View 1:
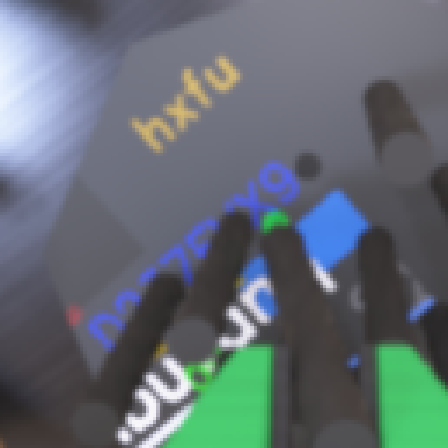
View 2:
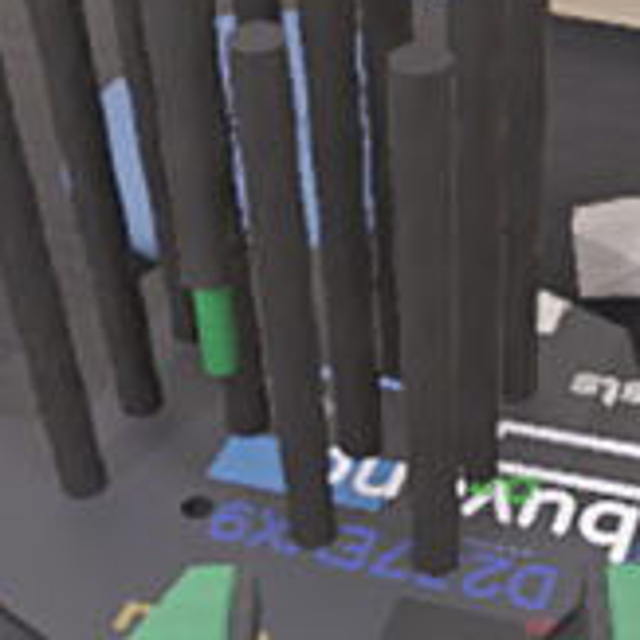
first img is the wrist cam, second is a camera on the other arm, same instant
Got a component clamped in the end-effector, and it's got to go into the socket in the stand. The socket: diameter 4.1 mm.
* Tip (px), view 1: [276, 224]
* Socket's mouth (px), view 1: [307, 166]
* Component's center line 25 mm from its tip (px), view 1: [293, 282]
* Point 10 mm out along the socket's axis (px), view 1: [306, 176]
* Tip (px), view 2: [222, 366]
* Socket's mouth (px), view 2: [197, 507]
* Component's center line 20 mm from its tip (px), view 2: [197, 184]
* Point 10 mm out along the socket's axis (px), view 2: [184, 442]
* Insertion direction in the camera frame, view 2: [0.04, 0.65, 0.76]
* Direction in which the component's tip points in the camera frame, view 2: [0.04, 0.75, 0.66]
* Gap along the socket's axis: 21 mm
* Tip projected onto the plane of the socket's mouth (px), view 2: [246, 512]
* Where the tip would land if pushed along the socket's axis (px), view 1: [282, 195]

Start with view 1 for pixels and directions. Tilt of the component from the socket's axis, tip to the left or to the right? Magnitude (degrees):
Left, 7°

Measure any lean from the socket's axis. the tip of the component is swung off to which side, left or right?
left

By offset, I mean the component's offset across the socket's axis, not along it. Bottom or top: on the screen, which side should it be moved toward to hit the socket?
top

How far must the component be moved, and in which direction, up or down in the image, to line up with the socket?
5 mm up

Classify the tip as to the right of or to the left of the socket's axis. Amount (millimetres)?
Left, 4 mm

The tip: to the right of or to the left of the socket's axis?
Left

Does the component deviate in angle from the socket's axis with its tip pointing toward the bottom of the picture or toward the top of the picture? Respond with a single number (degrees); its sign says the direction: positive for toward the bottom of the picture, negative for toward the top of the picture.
-4
